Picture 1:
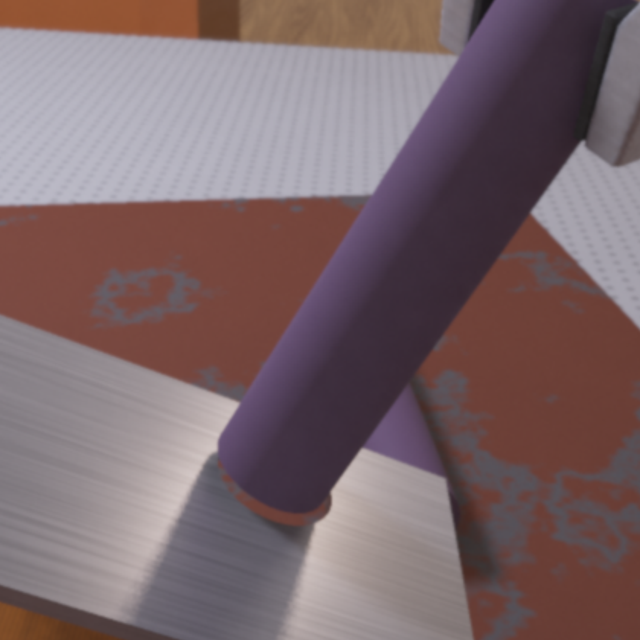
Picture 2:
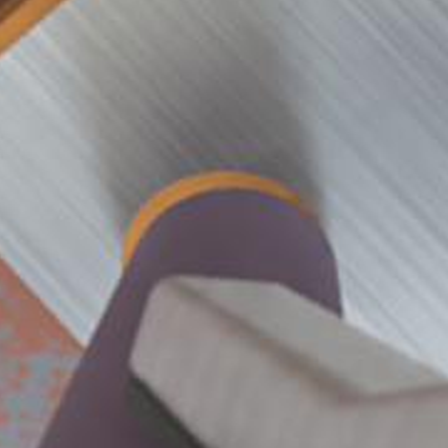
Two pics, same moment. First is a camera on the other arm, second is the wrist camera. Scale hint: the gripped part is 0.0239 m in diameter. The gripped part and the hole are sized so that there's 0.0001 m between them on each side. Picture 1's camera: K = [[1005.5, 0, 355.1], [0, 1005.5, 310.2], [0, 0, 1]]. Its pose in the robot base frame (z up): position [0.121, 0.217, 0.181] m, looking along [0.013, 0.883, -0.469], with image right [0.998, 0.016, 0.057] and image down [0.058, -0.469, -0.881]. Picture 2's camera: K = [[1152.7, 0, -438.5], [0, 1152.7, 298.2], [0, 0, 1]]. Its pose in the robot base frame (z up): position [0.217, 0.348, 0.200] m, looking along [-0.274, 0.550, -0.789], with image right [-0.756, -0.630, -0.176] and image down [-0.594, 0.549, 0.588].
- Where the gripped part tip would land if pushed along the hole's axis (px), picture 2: [229, 269]
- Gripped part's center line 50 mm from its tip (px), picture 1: [408, 264]
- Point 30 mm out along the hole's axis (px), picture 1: [340, 359]

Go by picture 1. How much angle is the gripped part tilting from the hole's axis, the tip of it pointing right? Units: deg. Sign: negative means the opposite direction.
-5

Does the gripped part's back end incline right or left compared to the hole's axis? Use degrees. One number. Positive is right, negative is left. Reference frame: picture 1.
5
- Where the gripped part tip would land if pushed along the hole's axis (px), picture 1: [267, 476]

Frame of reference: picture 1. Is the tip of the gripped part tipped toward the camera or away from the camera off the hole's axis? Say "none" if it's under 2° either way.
none
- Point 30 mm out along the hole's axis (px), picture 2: [224, 339]
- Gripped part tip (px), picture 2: [229, 275]
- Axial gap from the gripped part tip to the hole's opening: 0.0026 m
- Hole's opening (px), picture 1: [276, 480]
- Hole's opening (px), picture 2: [220, 258]
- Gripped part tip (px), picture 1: [272, 467]
